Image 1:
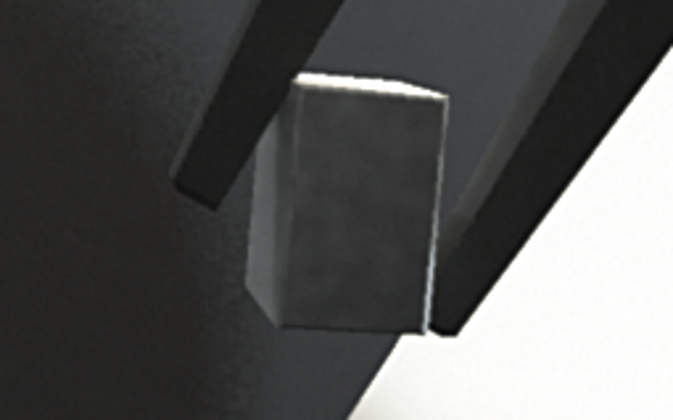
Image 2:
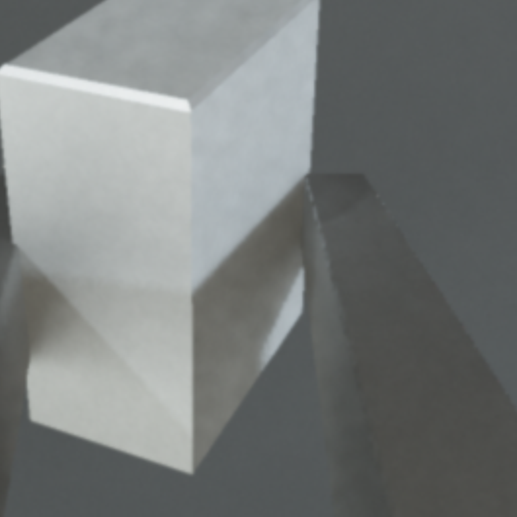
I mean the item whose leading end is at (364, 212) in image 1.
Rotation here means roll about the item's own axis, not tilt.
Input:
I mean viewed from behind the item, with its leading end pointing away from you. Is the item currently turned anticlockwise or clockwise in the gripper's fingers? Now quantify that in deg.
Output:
25 degrees clockwise

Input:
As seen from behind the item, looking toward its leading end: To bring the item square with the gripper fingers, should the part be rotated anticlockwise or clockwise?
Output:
anticlockwise
